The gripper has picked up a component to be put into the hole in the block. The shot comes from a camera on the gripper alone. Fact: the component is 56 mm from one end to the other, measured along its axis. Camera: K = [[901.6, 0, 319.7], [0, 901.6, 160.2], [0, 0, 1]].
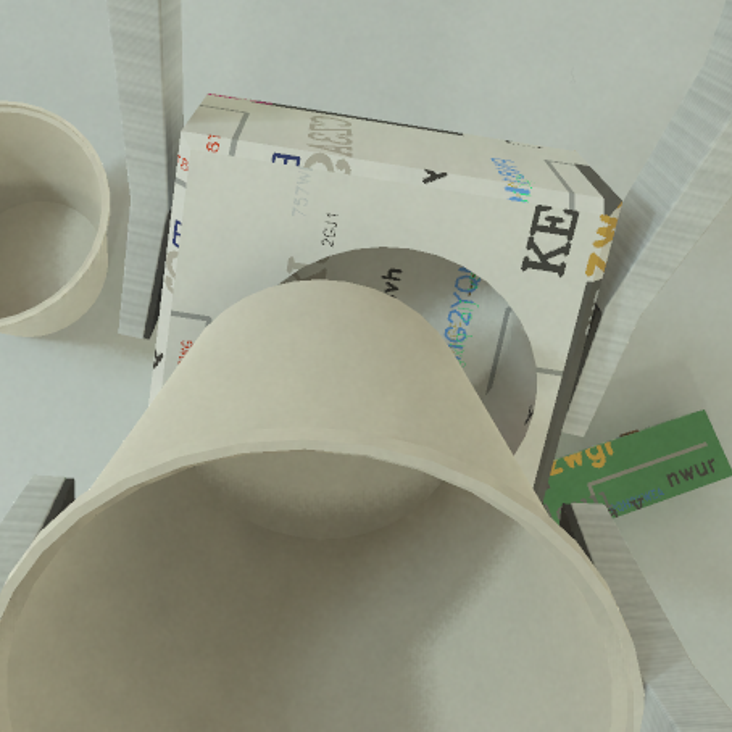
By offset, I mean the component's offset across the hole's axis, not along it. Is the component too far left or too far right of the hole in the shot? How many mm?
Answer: Left, 10.0 mm

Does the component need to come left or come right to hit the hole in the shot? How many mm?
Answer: Right, 10.0 mm

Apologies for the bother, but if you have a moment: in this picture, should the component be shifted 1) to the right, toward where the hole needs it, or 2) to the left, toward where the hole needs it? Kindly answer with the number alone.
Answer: 1
